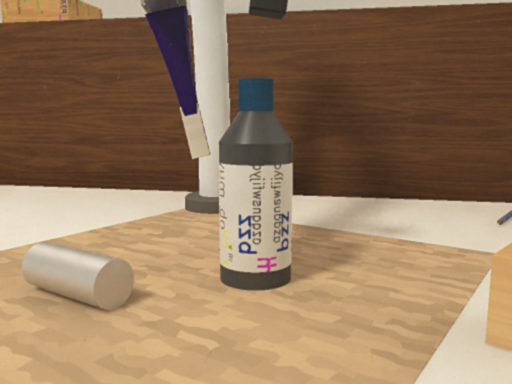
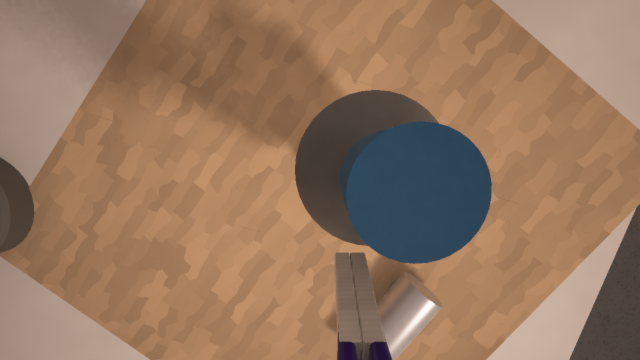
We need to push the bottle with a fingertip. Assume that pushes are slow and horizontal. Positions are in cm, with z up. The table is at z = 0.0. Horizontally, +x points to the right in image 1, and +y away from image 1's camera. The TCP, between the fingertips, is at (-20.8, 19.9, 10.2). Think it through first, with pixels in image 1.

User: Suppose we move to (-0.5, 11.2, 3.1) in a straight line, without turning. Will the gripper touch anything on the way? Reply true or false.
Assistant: Path of the gripper's tip: (201, 156) to (492, 274)
Height above the table: 10.2 cm to 3.1 cm
After 0.9 cm, a finger hits the bottle at (219, 157).
Answer: true
